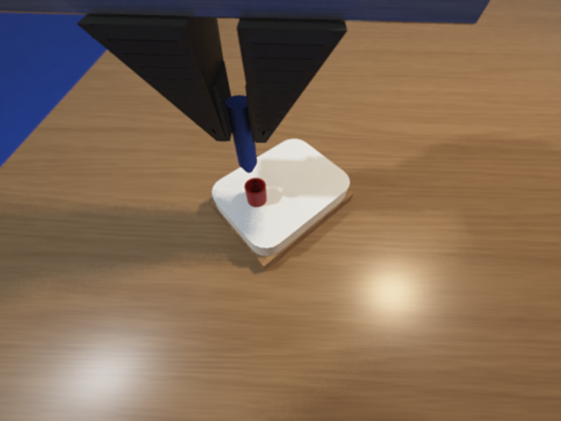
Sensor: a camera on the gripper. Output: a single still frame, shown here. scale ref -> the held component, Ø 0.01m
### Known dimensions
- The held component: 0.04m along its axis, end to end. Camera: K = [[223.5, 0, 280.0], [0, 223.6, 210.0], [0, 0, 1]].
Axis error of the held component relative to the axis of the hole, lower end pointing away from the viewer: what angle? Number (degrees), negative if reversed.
-2
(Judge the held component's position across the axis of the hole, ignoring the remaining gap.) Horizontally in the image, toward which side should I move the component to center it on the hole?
The right.
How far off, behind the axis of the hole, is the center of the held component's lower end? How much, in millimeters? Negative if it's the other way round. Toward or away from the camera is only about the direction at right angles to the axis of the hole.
0
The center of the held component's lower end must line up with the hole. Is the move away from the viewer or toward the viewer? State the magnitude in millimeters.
0 mm
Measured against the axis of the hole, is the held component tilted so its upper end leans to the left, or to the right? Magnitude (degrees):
0°
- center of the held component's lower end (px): [249, 170]
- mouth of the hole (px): [255, 185]
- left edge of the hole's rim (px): [246, 187]
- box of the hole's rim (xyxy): [246, 179, 263, 193]
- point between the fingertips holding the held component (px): [243, 129]
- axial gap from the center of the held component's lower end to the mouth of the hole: 14 mm
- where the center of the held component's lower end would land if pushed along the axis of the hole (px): [251, 185]
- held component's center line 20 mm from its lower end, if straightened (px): [244, 141]
